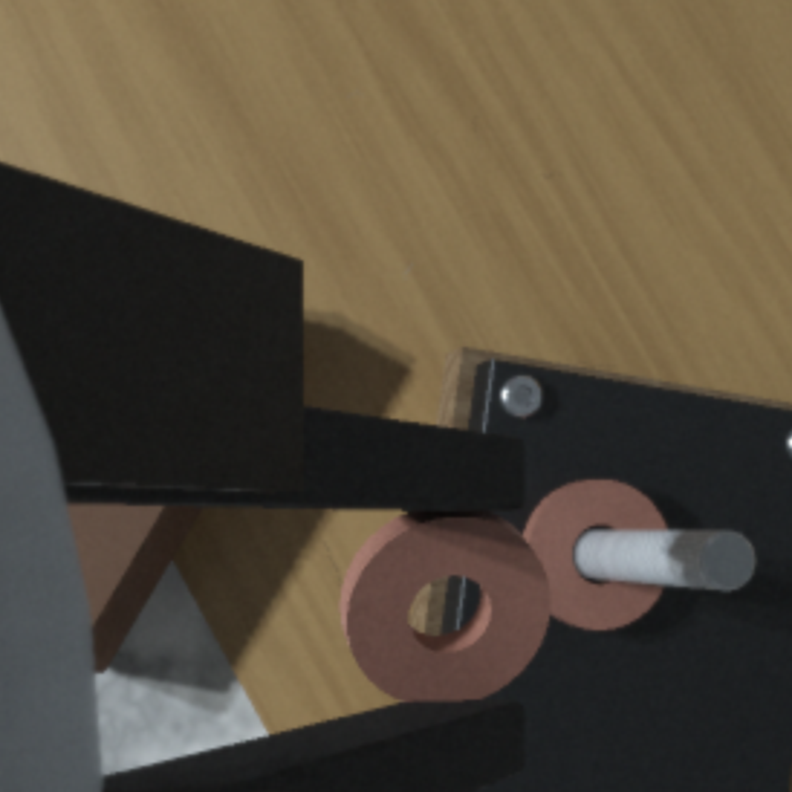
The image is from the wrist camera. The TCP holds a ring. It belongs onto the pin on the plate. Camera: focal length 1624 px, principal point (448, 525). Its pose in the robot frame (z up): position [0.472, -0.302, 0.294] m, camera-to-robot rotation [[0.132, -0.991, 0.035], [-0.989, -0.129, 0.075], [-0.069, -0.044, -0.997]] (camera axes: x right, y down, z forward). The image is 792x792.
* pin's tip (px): (729, 560)
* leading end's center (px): (440, 598)
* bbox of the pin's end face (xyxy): [705, 534, 753, 586]
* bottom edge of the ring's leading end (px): (421, 689)
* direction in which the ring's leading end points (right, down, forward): [-0.24, -0.37, 0.90]
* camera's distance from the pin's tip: 21.9 cm
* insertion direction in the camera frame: [-0.25, 0.00, 0.97]
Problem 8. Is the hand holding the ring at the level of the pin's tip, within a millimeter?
no
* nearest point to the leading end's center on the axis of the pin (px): (767, 562)
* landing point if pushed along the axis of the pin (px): (418, 594)
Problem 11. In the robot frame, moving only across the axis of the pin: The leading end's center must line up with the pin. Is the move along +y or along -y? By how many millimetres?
39.4 mm -y
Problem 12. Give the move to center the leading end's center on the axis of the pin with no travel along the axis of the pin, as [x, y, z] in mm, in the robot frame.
[9.8, -39.4, -13.3]
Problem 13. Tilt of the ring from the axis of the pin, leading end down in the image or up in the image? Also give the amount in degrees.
22° up
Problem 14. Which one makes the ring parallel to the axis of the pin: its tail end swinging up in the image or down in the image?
up
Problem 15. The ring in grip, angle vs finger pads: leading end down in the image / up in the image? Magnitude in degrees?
22° up
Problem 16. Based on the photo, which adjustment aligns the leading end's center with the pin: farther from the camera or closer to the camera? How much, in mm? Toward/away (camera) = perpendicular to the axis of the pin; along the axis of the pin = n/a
42.0 mm farther
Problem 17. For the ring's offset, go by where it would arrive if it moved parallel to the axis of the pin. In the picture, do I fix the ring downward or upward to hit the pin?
Fix it upward in the picture.
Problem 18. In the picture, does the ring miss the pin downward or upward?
It misses downward in the picture.
